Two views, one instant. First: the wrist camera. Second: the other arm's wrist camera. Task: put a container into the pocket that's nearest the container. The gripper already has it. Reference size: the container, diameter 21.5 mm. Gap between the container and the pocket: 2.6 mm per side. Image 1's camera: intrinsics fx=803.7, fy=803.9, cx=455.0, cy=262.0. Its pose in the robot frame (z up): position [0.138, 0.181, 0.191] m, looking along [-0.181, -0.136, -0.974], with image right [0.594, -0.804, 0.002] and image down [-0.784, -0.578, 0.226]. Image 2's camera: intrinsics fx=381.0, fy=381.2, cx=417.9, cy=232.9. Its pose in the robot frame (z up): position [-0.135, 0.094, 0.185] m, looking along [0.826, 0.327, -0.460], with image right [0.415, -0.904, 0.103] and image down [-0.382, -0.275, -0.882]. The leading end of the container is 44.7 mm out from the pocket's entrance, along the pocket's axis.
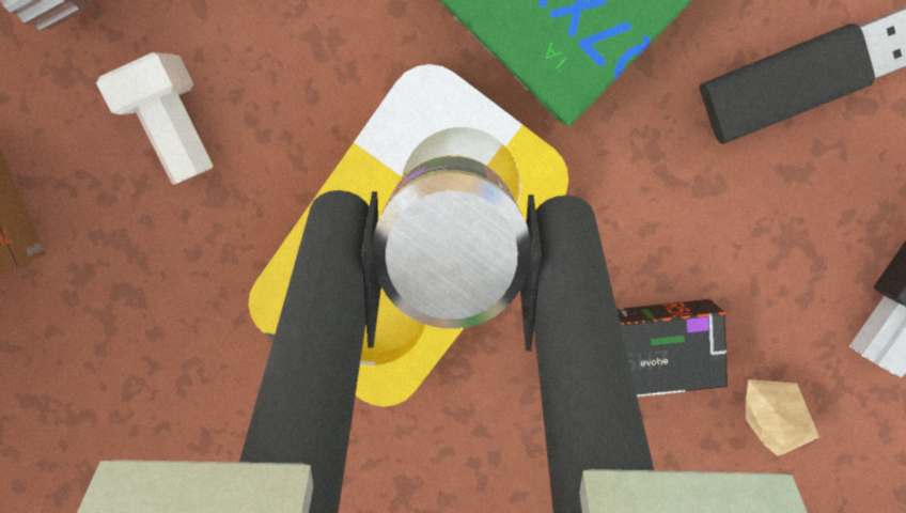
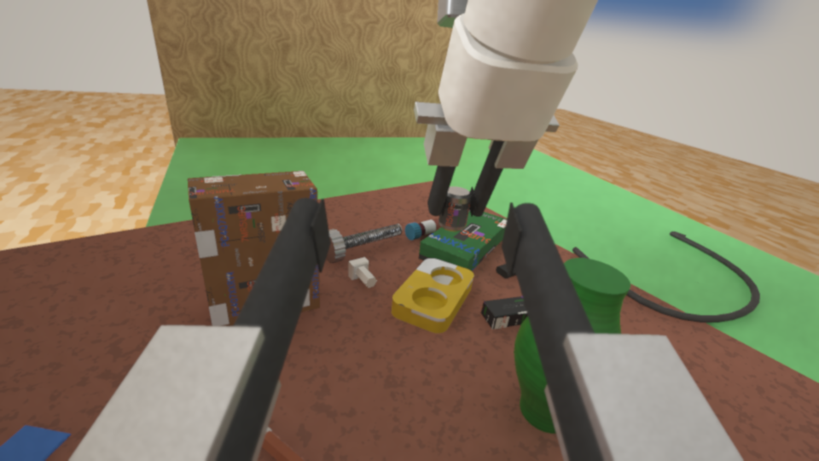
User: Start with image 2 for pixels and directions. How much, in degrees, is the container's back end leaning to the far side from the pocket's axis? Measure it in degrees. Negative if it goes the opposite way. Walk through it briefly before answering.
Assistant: If it were straight, the container would be seen about 64° from end-on
It's seen about 64° from end-on
Its back end leans 64 - 64 = 0°
Answer: 0
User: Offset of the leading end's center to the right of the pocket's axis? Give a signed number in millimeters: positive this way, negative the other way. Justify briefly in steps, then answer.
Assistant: Leading end at (451,226), pocket at (446,275)
Gap along the axis ≈ 44.7 mm
Pushed straight in, it lands at (444,274)
Its miss has a component of 2.6 px left
Scale that way ≈ 1.22 px/mm
Offset = 2.6 / 1.22 = 2.1 mm
Answer: -2.1
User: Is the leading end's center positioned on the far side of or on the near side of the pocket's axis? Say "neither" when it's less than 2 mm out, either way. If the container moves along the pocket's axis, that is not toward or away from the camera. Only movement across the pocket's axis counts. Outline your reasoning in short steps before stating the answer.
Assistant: Leading end at (451,226), pocket at (446,275)
Gap along the axis ≈ 44.7 mm
Pushed straight in, it lands at (444,274)
Its miss has a component of 0.2 px to the far side
Scale that way ≈ 0.67 px/mm
Offset = 0.2 / 0.67 = 0.3 mm
Answer: neither
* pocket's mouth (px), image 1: (460,187)
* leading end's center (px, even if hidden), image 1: (451,218)
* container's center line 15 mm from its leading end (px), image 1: (451,235)
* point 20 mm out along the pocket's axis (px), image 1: (461,201)
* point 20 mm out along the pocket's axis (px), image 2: (450,254)
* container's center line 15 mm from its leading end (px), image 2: (454,208)
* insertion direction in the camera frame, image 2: [-0.10, 0.88, 0.46]
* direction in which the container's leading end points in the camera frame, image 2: [-0.10, 0.88, 0.46]
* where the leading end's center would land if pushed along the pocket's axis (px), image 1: (452,183)
